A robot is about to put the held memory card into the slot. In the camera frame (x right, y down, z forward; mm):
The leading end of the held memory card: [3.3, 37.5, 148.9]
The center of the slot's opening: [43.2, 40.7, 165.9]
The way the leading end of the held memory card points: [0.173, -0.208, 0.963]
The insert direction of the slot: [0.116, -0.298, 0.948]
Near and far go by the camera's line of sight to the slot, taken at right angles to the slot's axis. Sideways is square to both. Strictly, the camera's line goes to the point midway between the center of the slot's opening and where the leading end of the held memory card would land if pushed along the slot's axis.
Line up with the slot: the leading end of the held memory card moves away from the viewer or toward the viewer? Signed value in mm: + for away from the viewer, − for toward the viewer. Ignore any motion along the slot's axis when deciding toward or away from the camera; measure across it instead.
11.3

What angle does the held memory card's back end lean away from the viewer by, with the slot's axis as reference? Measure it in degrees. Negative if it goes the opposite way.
-5.4

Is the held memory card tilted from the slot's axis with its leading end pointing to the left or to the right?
right

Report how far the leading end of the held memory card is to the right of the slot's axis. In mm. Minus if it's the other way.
-37.0
